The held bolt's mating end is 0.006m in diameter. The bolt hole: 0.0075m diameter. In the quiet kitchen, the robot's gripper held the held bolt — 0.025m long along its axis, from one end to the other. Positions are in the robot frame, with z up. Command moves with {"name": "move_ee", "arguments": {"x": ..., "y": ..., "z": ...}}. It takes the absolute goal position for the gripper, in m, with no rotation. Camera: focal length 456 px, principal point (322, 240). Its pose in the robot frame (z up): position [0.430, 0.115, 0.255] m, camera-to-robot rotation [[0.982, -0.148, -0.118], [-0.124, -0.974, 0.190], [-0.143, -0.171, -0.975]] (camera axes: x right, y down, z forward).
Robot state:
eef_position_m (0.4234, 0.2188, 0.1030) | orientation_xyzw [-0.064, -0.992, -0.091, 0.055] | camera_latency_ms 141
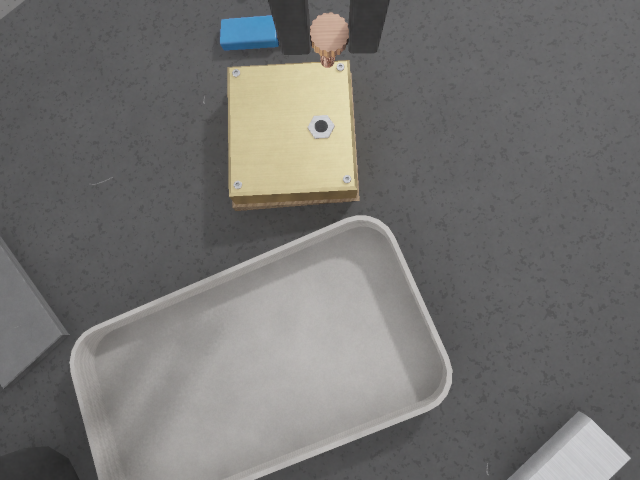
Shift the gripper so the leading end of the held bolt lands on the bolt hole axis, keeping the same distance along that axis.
{"name": "move_ee", "arguments": {"x": 0.4191, "y": 0.2192, "z": 0.1035}}
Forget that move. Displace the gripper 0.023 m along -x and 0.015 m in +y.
{"name": "move_ee", "arguments": {"x": 0.4004, "y": 0.2338, "z": 0.1030}}
